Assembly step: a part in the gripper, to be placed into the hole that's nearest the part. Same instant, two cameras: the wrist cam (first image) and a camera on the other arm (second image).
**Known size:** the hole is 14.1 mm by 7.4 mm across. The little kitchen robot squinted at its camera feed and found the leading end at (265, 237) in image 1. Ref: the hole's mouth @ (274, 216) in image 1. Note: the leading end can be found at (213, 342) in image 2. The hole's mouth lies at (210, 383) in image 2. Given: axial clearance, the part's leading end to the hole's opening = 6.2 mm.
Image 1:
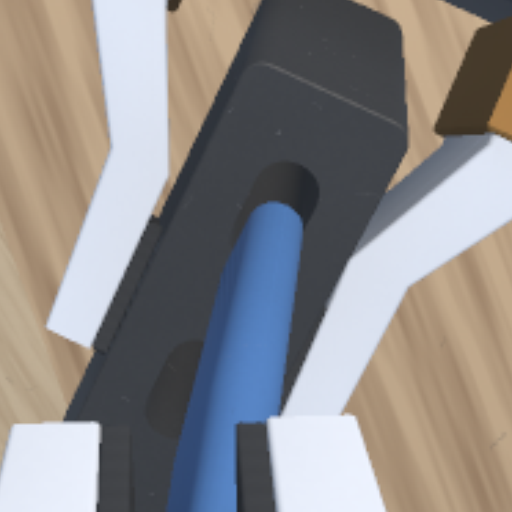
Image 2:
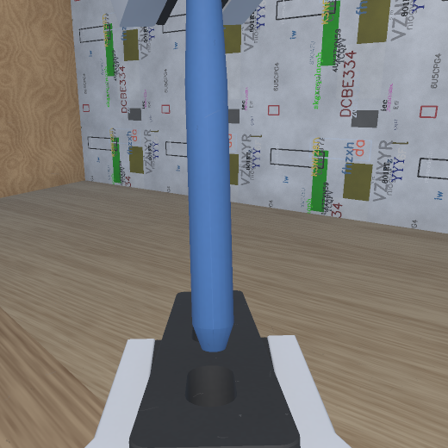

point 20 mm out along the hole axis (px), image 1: (259, 300)
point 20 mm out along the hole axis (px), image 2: (206, 251)
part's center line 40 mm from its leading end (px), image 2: (205, 74)
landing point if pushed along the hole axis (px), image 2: (214, 383)
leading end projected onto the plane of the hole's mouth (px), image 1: (269, 213)

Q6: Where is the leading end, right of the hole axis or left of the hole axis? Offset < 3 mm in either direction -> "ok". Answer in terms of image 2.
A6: ok

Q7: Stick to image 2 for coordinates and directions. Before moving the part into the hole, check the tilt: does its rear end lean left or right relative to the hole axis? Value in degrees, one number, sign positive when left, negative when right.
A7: 0

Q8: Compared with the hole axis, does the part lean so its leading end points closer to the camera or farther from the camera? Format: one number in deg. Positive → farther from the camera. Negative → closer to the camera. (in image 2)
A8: 0

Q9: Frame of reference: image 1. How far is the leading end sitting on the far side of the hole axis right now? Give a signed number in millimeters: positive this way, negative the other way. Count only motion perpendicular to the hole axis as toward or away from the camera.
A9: -0.2

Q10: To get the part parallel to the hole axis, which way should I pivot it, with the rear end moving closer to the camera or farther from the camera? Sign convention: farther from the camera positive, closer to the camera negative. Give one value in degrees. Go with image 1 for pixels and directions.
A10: 0
